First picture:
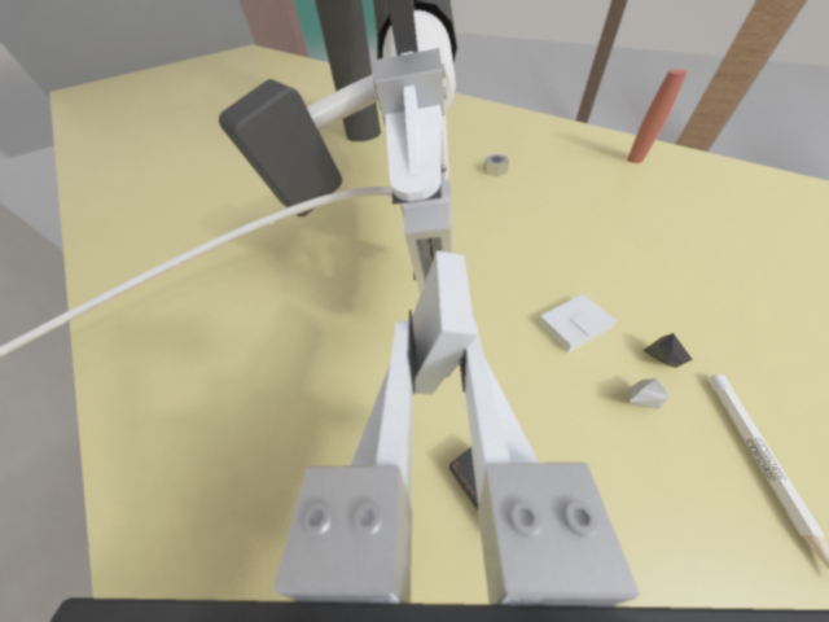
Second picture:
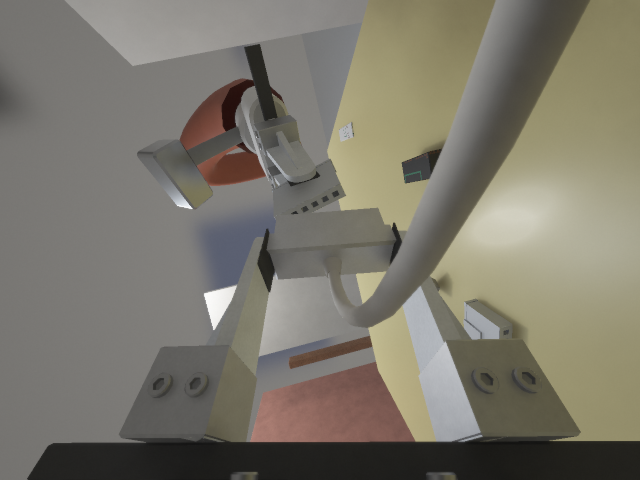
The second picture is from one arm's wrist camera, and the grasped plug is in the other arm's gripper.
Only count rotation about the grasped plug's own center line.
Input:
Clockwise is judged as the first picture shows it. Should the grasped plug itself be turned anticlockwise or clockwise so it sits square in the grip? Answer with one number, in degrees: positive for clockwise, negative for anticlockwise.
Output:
-18

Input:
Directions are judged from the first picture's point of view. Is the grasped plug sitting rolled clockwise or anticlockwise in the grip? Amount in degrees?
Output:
Clockwise, 18°

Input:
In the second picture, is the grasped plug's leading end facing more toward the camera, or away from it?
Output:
Toward
